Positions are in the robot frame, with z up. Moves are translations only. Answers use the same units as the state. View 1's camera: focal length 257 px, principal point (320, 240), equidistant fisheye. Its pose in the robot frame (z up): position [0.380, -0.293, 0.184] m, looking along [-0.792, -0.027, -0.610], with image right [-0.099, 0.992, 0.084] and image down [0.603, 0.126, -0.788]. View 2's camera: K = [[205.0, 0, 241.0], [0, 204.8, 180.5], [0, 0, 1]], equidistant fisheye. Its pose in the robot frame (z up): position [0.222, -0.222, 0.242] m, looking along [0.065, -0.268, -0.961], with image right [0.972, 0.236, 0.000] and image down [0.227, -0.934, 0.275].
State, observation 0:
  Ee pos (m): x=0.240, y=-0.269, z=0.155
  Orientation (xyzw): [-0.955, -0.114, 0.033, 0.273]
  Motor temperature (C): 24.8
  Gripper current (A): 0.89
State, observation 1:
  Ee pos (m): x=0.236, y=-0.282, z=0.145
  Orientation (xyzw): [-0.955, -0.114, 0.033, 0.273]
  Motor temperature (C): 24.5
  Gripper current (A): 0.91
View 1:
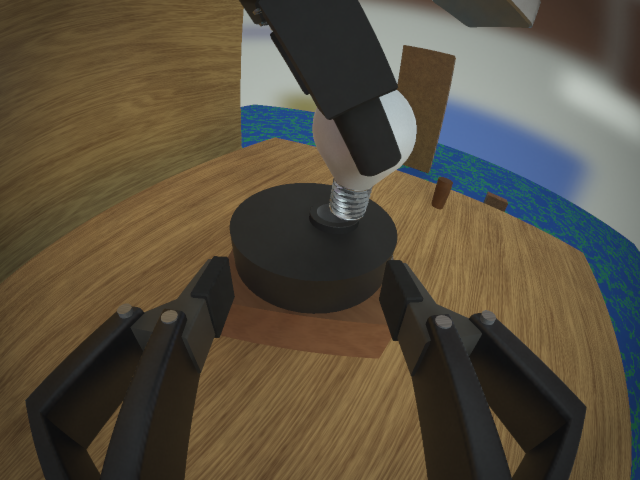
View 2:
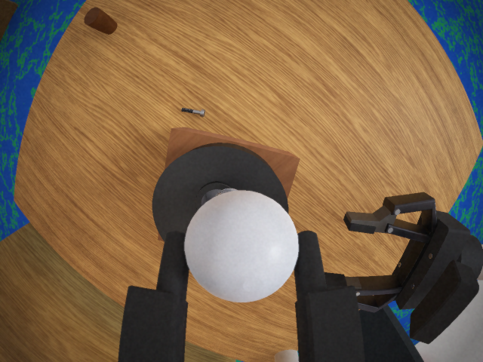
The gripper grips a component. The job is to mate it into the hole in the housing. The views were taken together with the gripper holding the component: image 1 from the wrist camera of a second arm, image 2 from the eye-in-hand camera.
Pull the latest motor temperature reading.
24.5 C
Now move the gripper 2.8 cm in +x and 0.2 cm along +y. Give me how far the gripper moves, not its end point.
x=0.028, y=0.002, z=0.000
